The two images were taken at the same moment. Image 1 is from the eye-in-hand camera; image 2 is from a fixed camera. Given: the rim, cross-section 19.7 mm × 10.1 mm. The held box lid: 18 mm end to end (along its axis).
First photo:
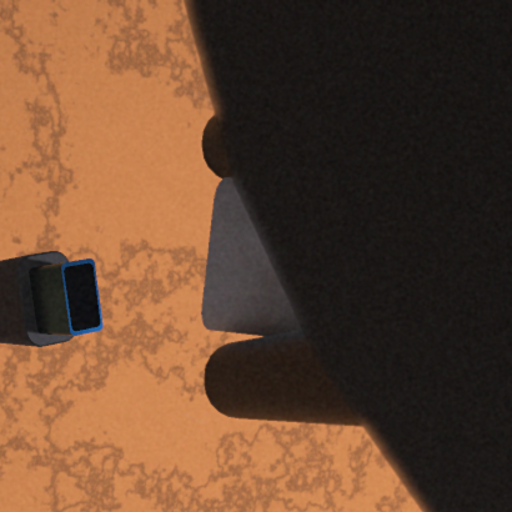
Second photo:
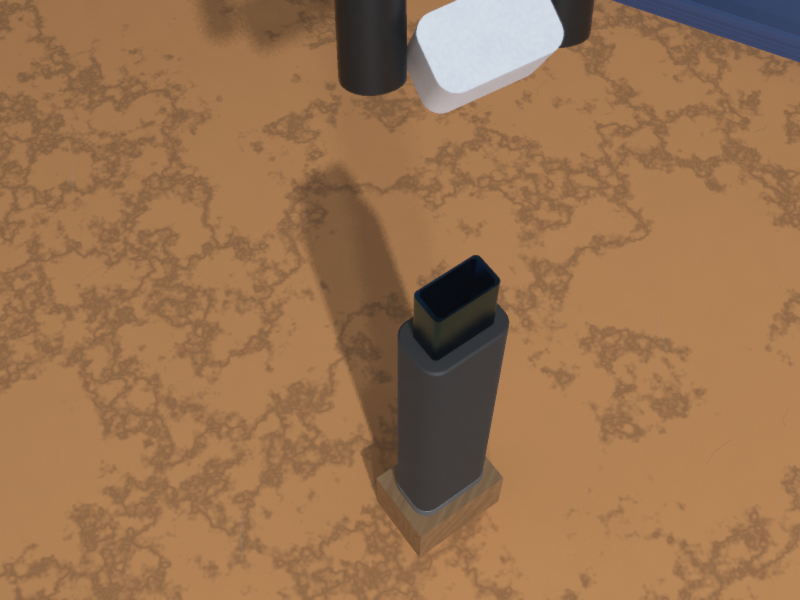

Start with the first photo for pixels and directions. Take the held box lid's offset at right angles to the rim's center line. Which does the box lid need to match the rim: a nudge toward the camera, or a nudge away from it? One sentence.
It needs a nudge away from the camera.

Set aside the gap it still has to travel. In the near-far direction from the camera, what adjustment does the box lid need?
Move it farther from the camera.

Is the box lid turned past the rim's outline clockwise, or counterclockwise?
clockwise

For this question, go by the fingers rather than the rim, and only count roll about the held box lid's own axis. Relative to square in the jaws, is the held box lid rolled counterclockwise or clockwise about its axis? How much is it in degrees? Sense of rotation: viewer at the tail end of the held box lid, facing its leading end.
8 deg counterclockwise

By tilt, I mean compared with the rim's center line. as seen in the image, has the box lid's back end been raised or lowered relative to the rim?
it's been lowered.

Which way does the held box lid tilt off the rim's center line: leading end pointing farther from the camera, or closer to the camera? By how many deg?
28 deg closer

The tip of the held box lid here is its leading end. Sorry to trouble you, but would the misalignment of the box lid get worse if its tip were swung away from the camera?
No
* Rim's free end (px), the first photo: (82,297)
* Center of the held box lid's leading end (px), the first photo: (225,255)
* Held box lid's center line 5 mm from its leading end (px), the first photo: (256,256)
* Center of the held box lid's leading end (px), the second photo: (471,58)
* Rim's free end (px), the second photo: (457,287)
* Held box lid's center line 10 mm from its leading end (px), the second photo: (481,45)
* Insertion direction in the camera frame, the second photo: [0.00, 0.49, 0.87]
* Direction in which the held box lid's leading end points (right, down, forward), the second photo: [-0.12, 0.03, 0.99]
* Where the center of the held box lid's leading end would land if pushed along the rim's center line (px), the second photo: (455,245)
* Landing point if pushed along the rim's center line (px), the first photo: (46,277)

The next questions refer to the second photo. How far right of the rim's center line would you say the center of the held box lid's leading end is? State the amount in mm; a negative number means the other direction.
-1

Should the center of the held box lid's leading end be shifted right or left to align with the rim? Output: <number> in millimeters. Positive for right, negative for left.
+1
